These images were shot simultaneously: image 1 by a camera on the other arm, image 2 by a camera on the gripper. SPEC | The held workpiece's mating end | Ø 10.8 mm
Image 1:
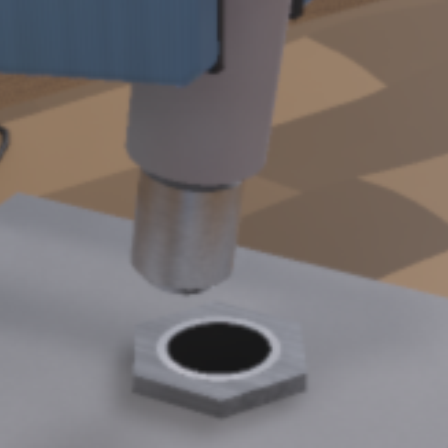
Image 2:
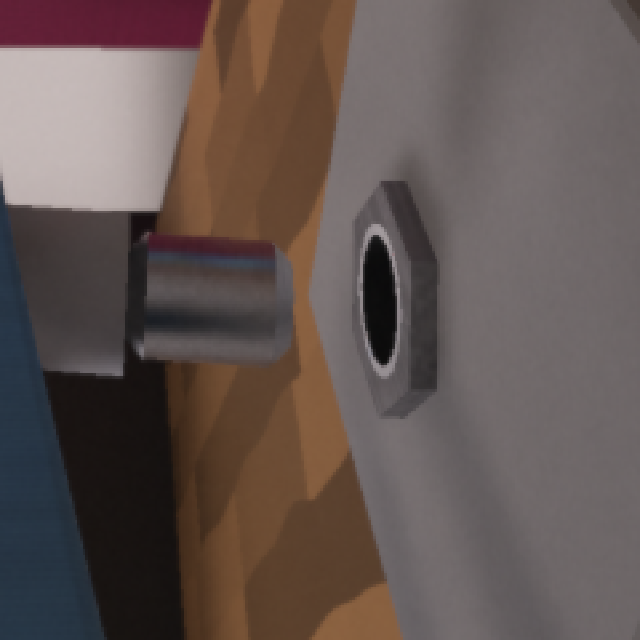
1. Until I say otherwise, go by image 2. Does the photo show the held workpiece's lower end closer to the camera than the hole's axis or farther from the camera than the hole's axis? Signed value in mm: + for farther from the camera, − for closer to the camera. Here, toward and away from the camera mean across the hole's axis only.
-4.3

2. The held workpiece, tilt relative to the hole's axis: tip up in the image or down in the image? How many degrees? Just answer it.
down, 4°

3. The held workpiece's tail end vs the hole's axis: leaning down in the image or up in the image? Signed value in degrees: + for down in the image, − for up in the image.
-4

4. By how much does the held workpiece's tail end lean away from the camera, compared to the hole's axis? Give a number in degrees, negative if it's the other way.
5

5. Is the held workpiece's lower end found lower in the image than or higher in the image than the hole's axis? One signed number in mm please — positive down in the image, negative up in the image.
0.5
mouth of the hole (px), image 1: (218, 348)
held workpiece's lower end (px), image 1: (179, 275)
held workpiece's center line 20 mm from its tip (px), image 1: (203, 93)
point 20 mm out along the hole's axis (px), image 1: (222, 173)
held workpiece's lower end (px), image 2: (288, 305)
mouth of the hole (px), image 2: (379, 299)
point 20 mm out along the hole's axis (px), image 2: (155, 298)
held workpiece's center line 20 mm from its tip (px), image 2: (57, 288)
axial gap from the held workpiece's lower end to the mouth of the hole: 9.0 mm
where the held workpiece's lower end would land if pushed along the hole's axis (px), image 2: (393, 306)
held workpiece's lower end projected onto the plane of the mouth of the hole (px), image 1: (179, 351)

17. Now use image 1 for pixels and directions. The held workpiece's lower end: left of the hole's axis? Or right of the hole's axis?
left
